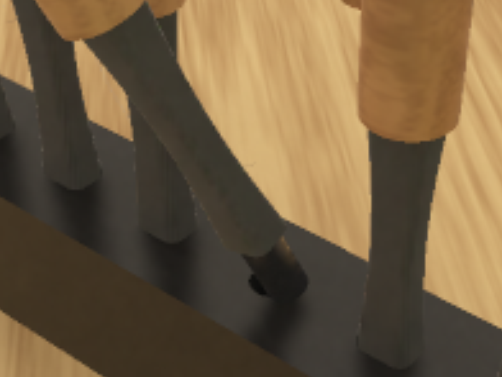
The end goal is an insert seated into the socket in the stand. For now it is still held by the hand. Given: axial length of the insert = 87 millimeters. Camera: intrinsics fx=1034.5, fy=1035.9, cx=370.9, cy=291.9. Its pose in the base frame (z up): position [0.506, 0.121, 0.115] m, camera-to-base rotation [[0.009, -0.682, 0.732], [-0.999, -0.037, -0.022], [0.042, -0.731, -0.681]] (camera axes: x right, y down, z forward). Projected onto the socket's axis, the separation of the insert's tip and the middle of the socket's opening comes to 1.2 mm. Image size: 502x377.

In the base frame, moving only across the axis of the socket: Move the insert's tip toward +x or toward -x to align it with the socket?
+x
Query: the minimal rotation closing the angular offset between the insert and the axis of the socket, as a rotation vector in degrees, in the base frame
[24, 4, 0]
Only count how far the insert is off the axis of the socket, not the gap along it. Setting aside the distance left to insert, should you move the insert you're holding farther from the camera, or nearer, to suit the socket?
Farther
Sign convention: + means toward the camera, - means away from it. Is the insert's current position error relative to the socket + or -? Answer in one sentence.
The error is +.
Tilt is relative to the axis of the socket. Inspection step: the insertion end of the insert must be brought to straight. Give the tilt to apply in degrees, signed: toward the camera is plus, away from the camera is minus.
1.9°
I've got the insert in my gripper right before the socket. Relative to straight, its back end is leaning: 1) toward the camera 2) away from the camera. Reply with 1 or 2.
1
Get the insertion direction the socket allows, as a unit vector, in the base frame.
[0.00, 0.00, -1.00]
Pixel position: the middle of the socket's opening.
[272, 280]
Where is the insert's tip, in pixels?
[289, 287]
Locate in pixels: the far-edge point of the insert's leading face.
[288, 273]
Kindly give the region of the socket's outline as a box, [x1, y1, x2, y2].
[248, 265, 296, 297]
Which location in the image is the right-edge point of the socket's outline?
[296, 280]
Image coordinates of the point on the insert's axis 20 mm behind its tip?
[213, 172]
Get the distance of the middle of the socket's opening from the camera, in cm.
13.1 cm
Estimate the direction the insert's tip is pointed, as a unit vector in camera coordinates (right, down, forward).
[0.37, 0.64, 0.68]
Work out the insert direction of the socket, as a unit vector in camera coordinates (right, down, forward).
[-0.04, 0.73, 0.68]
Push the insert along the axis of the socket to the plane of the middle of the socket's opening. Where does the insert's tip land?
[289, 294]
